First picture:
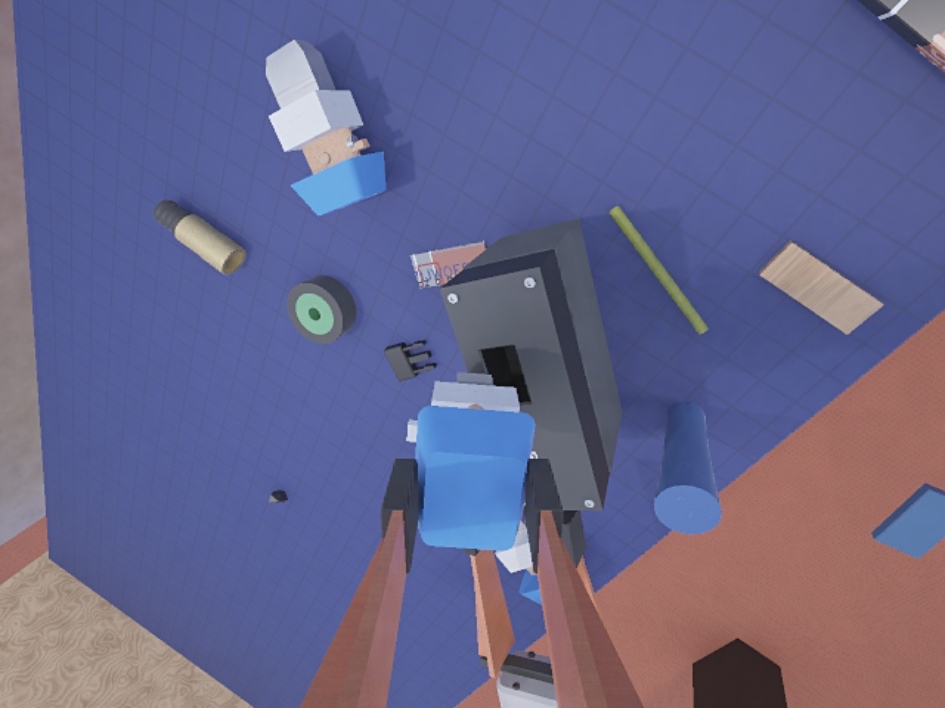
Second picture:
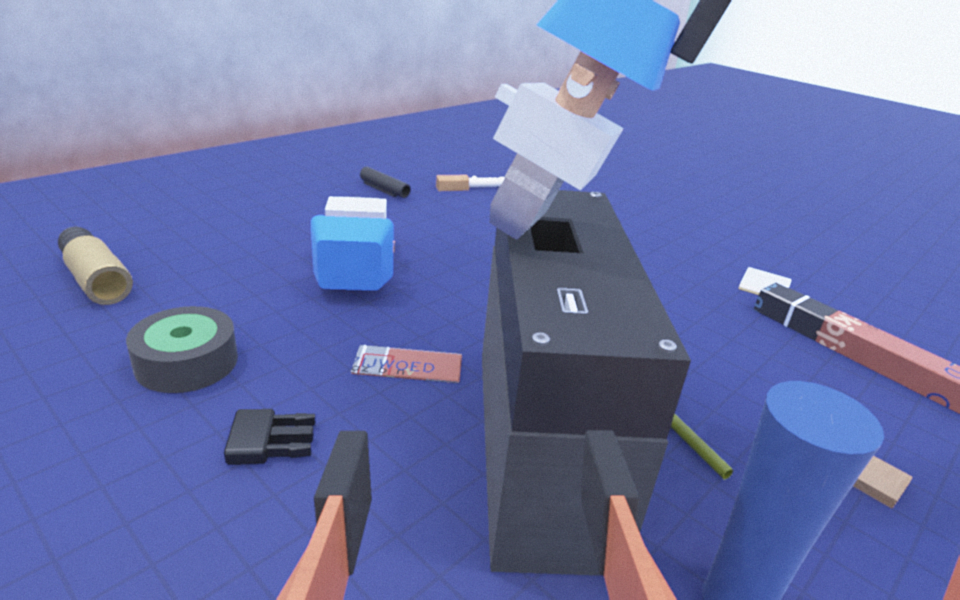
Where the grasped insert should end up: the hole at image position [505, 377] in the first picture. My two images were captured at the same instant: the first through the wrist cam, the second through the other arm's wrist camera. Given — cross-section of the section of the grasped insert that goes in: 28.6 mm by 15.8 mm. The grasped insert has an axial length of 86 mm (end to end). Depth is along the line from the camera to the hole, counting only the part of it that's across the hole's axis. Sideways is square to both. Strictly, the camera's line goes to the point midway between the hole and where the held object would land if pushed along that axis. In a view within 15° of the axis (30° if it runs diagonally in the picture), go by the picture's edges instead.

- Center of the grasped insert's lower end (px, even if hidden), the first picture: (471, 395)
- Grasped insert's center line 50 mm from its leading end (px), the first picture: (471, 447)
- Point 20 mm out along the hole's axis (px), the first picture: (491, 398)
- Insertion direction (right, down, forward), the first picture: [0.34, -0.43, 0.83]
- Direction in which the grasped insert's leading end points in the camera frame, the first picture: [0.00, -0.33, 0.94]
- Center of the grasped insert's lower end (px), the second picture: (510, 225)
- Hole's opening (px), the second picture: (553, 233)
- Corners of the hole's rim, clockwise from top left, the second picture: (528, 216), (569, 219), (580, 252), (535, 249)
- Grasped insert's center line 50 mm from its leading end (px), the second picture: (578, 101)
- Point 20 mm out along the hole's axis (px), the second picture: (560, 184)
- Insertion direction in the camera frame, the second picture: [-0.08, 0.86, 0.51]
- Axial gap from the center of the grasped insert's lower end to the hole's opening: 4.8 mm
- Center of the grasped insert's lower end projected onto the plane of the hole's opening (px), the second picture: (509, 236)
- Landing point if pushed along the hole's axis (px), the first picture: (475, 390)

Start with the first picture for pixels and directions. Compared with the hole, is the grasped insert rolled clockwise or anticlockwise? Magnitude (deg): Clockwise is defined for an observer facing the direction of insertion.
Clockwise, 22 degrees

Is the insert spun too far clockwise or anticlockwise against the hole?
clockwise

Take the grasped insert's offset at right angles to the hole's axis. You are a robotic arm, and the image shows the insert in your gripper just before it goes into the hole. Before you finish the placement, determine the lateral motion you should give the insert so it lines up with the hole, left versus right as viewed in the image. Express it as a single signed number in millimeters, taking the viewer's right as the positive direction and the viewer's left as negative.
+8.4 mm

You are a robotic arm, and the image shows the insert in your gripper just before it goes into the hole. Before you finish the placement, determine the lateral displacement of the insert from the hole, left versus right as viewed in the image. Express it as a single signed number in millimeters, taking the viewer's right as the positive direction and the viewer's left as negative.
-8.4 mm

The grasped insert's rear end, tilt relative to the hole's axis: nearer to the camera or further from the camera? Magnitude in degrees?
Nearer, 17 degrees

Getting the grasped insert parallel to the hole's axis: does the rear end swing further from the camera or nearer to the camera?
Further

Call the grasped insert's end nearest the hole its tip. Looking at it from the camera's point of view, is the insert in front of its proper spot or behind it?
behind

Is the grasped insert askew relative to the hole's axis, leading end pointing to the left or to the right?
Left

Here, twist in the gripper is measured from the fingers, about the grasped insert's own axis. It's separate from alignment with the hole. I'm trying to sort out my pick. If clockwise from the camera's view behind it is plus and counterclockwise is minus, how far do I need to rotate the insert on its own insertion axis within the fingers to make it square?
-5°

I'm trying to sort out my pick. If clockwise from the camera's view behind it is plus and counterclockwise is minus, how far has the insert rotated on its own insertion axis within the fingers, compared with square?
5°
